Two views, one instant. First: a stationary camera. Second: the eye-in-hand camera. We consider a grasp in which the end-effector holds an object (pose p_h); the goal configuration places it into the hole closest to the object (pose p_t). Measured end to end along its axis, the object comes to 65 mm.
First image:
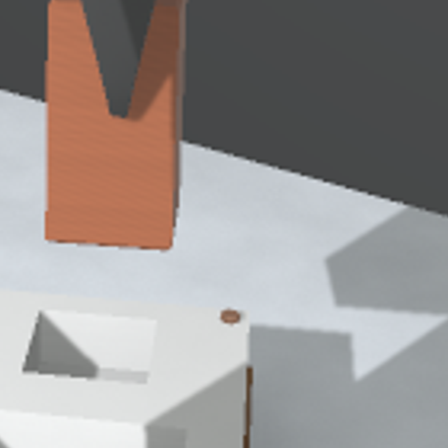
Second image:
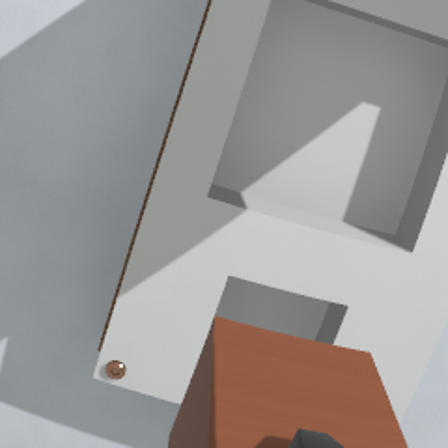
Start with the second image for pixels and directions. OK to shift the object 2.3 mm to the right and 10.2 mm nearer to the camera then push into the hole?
Not yet. That move goes the wrong way. Tilt the object's back end 4° nearer to the camera, pivoting on its tip. Move the object 2.3 mm to the right and 10.2 mm further from the camera. Then push it straight in.
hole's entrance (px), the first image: [91, 345]
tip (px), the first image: [114, 224]
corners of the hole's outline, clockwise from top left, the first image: [39, 309], [156, 319], [146, 384], [21, 372]
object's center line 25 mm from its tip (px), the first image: [116, 135]
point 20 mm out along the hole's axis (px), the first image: [91, 282]
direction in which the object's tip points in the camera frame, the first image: [0.01, 0.96, 0.27]
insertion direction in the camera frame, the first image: [0.02, 0.94, 0.34]
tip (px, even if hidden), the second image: [267, 394]
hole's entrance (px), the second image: [269, 344]
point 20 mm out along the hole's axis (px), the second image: [275, 380]
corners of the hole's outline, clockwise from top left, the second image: [228, 275], [348, 305], [306, 405], [191, 378]
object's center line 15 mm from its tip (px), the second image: [271, 438]
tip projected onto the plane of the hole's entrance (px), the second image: [255, 314]
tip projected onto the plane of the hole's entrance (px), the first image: [111, 362]
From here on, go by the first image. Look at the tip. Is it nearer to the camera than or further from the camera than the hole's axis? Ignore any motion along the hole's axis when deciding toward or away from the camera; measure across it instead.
nearer
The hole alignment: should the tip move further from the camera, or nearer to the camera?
further
